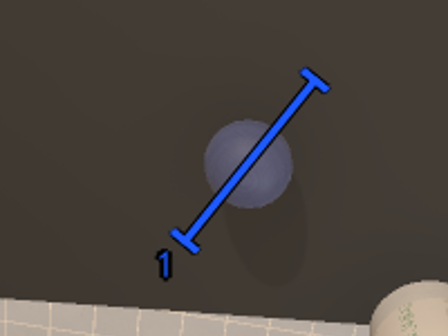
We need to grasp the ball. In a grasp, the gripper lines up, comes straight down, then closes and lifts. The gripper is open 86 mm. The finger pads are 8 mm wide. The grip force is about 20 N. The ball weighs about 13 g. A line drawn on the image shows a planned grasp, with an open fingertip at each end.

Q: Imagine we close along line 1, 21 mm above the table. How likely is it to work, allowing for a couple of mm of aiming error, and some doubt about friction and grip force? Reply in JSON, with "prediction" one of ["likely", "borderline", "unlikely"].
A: {"prediction": "likely"}
